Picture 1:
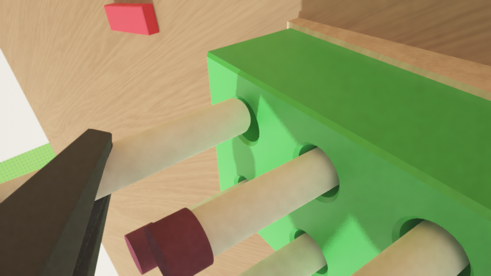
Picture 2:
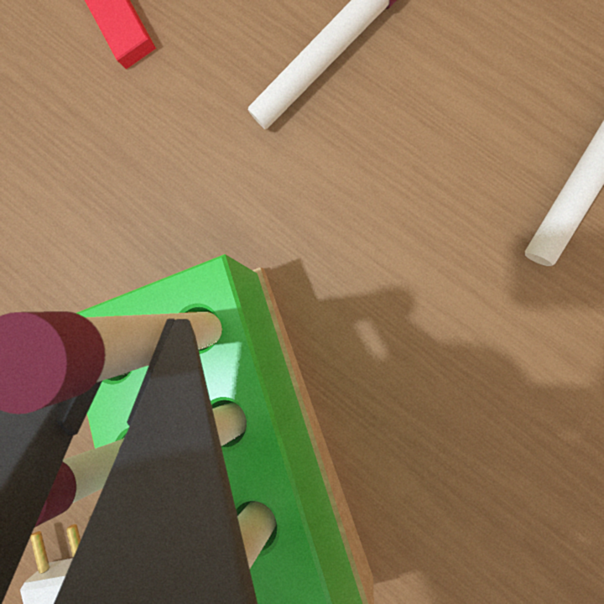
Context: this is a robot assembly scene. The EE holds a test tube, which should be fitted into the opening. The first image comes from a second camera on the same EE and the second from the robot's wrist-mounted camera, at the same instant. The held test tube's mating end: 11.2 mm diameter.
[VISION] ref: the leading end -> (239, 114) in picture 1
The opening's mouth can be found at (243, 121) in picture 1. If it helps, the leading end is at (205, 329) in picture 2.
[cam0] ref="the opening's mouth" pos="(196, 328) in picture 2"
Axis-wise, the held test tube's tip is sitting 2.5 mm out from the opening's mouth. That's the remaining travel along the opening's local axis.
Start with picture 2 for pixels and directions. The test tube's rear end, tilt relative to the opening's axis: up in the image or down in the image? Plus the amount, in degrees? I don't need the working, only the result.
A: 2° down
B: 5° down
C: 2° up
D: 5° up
B
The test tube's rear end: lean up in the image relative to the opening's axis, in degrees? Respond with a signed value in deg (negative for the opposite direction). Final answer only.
-5
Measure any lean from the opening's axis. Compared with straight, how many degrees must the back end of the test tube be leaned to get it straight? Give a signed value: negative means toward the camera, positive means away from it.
+7°
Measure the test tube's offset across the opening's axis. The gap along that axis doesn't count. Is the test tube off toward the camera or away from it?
toward
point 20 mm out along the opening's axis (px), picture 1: (186, 143)
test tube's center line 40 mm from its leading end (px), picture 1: (115, 165)
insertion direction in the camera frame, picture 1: [0.82, -0.35, 0.46]
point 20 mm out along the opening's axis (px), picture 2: (164, 325)
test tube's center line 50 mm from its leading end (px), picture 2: (126, 343)
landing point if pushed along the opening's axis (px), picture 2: (208, 329)
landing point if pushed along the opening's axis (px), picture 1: (245, 112)
